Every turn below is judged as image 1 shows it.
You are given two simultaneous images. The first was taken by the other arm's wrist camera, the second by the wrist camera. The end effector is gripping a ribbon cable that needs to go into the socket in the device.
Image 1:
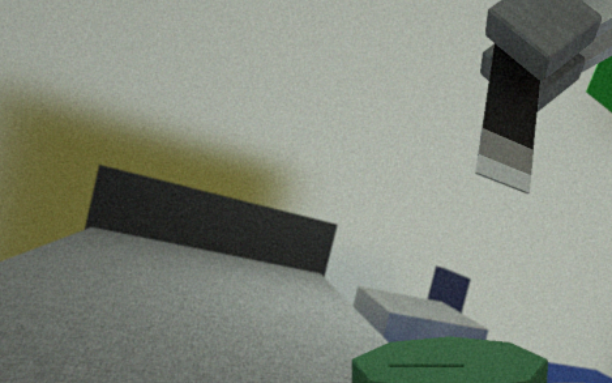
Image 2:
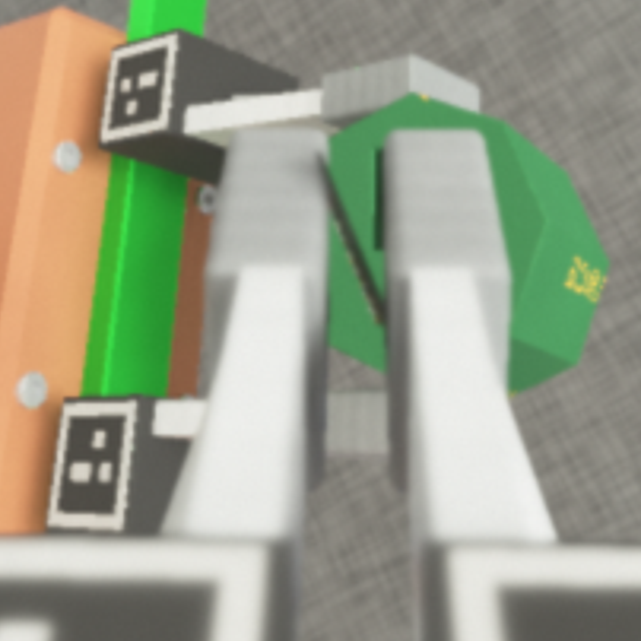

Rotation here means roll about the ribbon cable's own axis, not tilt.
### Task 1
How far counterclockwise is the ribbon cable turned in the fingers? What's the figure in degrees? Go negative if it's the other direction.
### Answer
-24
